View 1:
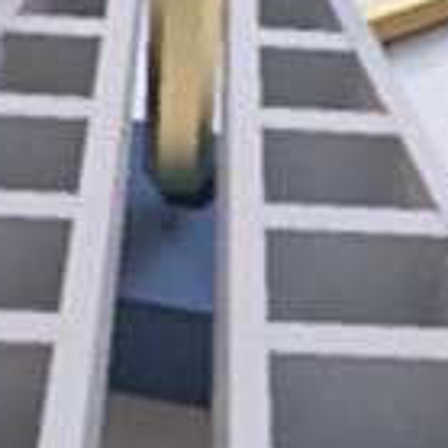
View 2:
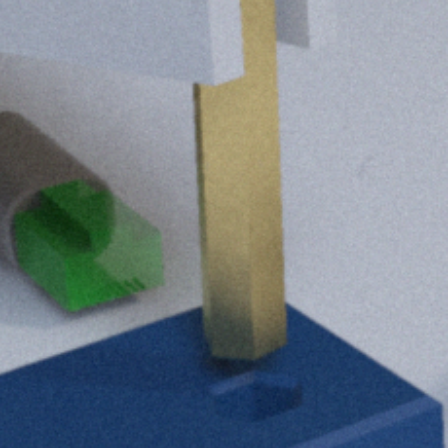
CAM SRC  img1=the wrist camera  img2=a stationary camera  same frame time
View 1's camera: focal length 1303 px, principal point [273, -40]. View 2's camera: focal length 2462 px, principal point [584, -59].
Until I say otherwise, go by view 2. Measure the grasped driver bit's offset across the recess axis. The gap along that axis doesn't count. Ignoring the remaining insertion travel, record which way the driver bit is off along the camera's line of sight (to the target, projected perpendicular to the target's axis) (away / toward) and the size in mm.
Away, 3.1 mm

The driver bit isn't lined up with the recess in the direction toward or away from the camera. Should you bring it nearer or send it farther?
Nearer

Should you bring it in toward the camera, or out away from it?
In toward the camera

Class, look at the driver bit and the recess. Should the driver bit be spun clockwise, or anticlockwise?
clockwise

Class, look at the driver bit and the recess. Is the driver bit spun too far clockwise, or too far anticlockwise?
anticlockwise
